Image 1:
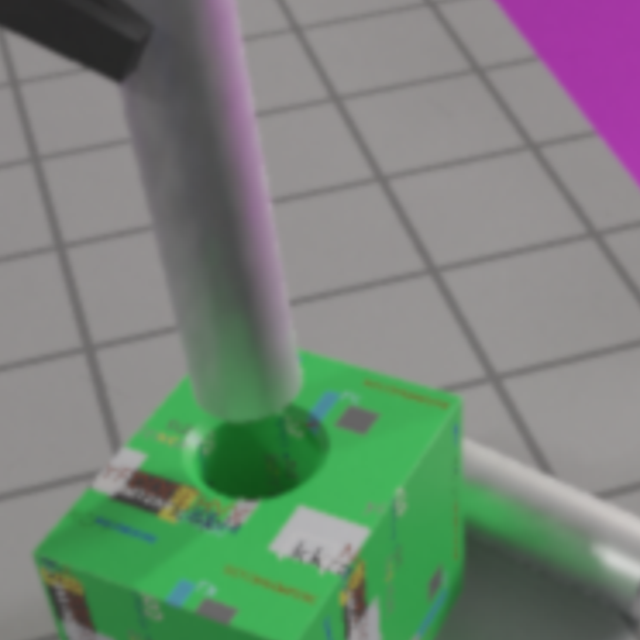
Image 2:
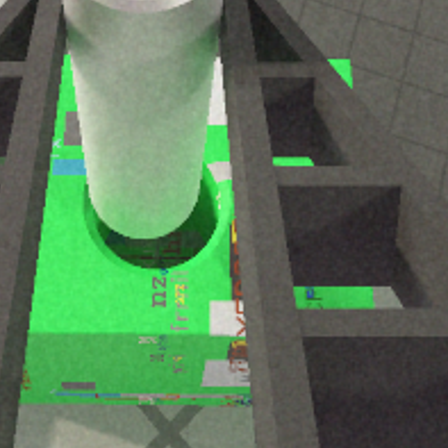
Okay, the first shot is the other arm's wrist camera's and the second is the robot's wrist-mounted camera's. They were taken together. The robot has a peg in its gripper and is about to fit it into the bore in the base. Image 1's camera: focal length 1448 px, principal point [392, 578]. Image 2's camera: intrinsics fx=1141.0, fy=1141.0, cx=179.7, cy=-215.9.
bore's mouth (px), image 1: [256, 448]
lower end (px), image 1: [248, 389]
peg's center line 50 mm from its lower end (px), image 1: [201, 166]
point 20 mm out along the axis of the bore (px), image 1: [244, 373]
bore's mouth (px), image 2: [156, 199]
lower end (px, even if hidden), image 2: [144, 182]
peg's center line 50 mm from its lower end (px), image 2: [143, 88]
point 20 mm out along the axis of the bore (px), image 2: [157, 162]
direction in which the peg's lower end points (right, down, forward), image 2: [-0.02, 0.58, 0.81]
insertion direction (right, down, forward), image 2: [-0.03, 0.64, 0.77]
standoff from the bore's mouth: 13.3 mm
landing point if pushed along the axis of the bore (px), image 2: [144, 206]
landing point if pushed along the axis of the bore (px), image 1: [256, 439]

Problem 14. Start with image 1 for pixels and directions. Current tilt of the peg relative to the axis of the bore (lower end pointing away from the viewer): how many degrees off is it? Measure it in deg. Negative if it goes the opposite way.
-2

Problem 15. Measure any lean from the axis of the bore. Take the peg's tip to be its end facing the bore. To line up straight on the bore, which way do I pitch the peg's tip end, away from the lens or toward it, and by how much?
Away from the lens, 2°

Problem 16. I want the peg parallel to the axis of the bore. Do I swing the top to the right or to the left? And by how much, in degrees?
right, 3°

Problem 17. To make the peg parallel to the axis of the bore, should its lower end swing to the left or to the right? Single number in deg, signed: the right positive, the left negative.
-3

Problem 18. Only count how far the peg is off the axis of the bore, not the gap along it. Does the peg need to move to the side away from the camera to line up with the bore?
No

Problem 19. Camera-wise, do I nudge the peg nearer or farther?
nearer
